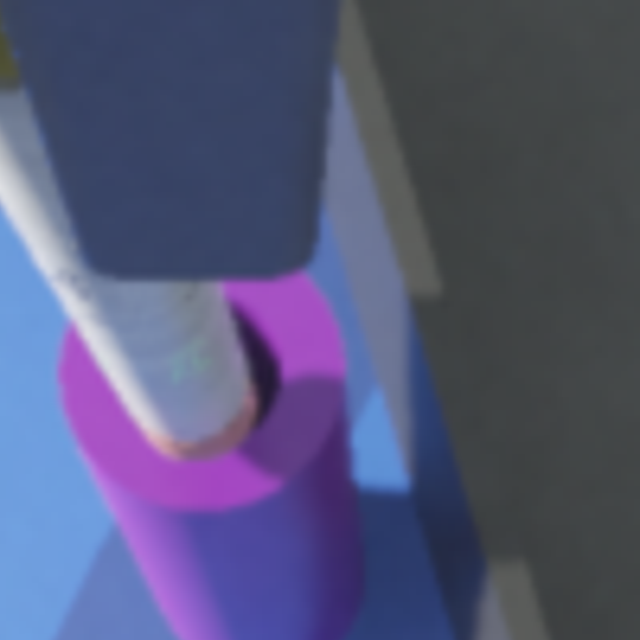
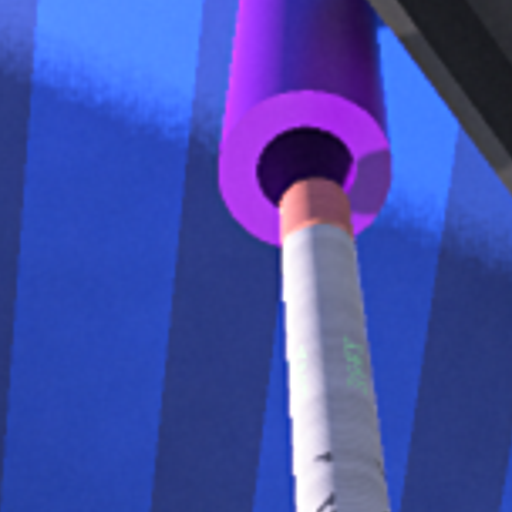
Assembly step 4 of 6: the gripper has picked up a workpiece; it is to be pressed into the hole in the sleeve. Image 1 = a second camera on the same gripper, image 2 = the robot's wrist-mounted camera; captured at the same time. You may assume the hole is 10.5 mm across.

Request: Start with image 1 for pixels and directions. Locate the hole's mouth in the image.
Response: (201, 370)

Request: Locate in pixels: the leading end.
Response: (198, 407)

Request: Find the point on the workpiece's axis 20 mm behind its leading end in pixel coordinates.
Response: (171, 348)

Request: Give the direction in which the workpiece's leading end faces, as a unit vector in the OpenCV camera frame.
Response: [-0.02, 0.07, 1.00]

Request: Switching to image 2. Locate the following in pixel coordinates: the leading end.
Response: (314, 204)

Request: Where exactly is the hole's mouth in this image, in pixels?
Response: (305, 171)

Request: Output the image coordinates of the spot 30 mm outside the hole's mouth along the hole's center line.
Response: (304, 310)

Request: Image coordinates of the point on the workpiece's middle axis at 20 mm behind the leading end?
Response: (325, 313)

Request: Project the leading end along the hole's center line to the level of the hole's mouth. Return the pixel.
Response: (314, 195)

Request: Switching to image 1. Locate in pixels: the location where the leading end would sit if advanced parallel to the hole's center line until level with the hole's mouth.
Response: (200, 416)

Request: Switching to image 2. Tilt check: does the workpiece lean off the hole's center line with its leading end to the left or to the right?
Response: Left

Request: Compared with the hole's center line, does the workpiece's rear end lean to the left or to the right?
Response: Right

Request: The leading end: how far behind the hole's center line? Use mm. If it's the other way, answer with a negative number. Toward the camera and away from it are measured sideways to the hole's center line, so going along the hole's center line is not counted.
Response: 2.9

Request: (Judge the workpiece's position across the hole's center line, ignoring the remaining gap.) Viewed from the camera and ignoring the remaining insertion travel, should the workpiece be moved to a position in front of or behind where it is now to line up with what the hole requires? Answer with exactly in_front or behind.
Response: in_front

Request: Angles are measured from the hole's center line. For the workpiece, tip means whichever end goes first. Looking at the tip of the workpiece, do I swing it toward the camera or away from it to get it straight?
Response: Away

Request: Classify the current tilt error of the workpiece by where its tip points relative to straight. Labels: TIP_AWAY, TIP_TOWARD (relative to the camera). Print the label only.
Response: TIP_TOWARD
